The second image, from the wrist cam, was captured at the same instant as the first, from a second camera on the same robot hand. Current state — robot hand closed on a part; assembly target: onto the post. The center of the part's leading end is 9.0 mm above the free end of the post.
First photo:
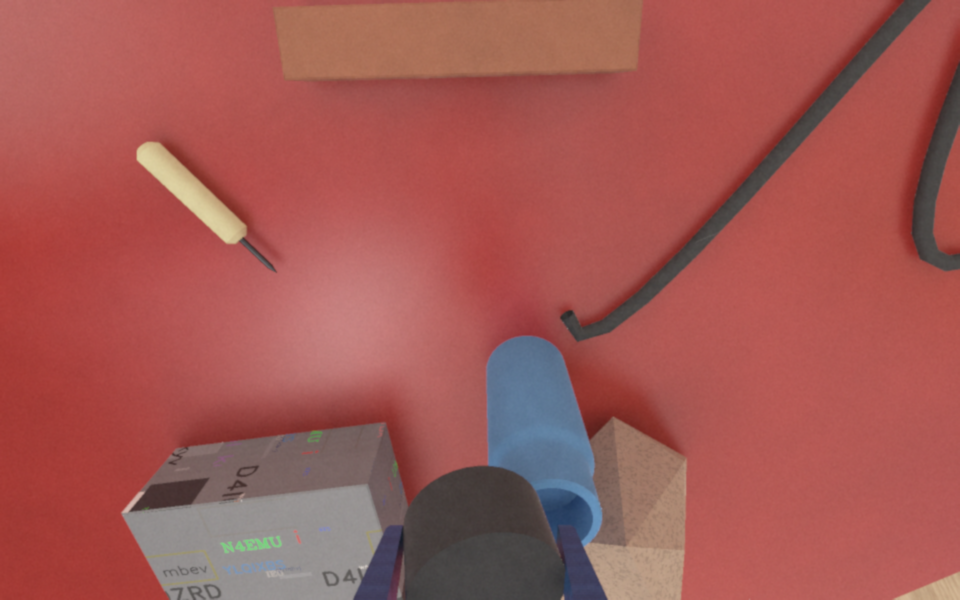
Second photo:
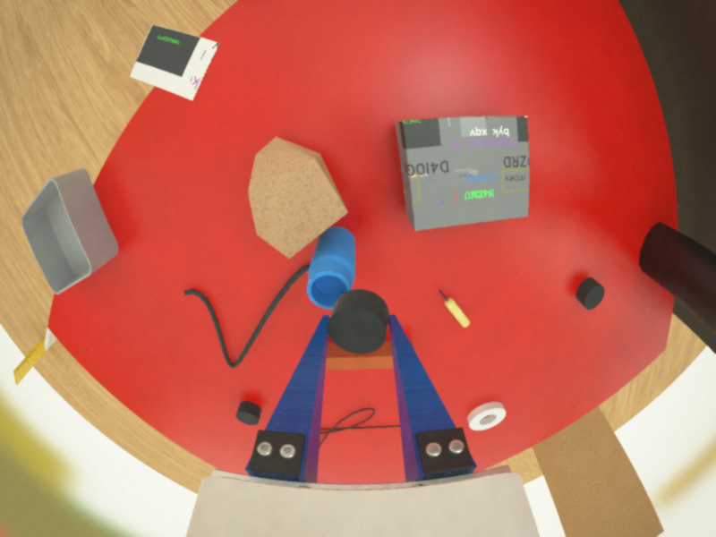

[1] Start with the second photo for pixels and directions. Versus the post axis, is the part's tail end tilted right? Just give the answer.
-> no
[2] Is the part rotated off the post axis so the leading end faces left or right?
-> right
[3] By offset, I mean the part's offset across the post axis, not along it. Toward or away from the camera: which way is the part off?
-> Away from the camera
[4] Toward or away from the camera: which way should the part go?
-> Toward the camera
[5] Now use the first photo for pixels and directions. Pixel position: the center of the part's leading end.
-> (473, 520)
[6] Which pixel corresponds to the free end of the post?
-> (549, 521)
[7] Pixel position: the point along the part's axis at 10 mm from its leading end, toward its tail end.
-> (480, 555)
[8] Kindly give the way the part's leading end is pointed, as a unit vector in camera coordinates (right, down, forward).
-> [-0.17, -0.36, 0.92]
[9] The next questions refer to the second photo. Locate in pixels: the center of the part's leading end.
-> (361, 312)
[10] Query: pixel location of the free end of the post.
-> (329, 291)
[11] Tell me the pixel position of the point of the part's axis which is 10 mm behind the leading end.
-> (359, 322)
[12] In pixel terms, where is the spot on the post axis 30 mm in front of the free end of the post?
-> (324, 320)
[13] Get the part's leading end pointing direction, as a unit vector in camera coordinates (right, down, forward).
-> [0.16, -0.44, 0.88]
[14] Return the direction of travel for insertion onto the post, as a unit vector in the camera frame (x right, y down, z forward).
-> [-0.01, -0.44, 0.90]
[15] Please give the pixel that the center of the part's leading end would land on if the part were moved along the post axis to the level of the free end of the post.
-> (361, 304)
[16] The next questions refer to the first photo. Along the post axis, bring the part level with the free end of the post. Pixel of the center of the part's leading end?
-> (473, 493)
